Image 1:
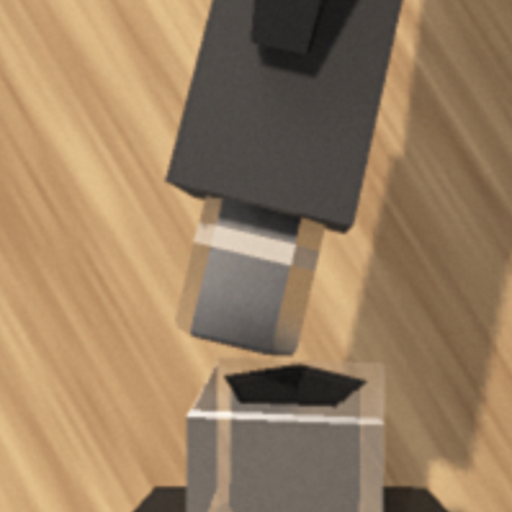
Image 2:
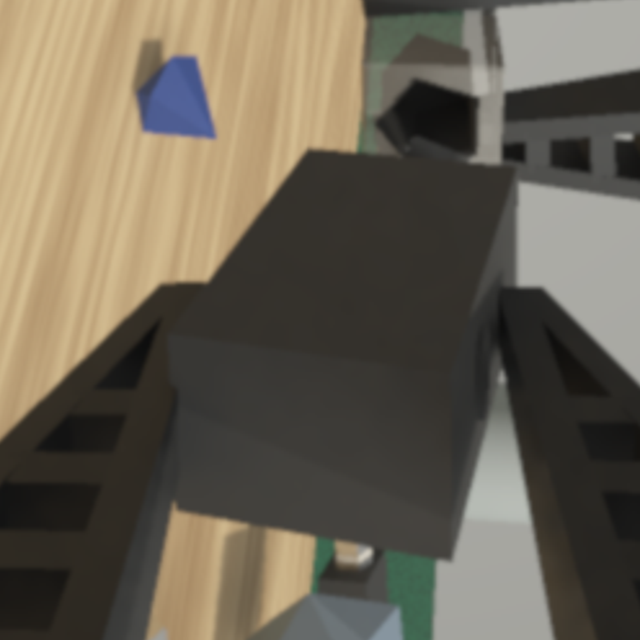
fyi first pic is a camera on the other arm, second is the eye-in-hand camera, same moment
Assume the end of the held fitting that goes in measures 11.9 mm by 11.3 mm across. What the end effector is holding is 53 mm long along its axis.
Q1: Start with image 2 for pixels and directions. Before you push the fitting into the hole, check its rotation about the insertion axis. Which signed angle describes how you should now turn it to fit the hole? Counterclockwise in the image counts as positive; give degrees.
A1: -3°
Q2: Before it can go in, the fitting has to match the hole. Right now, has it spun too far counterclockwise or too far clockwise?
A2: counterclockwise
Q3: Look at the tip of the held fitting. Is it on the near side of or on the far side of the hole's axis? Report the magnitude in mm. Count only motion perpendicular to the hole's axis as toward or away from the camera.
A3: Far side, 5.6 mm
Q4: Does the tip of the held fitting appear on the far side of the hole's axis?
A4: Yes
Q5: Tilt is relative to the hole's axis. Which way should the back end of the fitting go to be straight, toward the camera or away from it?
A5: Away from the camera, by 13°.
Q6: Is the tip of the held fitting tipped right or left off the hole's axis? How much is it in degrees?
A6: Right, 11°
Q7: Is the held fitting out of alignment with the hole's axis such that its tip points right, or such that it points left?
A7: Right
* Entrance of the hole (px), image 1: (293, 385)
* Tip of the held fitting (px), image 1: (232, 342)
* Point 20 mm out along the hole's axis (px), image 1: (294, 169)
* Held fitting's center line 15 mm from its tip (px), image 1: (270, 184)
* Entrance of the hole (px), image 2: (431, 125)
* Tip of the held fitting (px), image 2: (432, 181)
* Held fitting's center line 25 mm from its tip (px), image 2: (385, 278)
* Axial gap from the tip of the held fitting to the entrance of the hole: 3.8 mm
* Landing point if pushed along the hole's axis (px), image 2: (431, 163)
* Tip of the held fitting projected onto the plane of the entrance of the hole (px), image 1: (232, 383)
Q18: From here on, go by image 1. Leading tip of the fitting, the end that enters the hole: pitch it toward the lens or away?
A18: Away
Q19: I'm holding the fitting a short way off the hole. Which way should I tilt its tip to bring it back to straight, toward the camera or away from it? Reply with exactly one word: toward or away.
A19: away
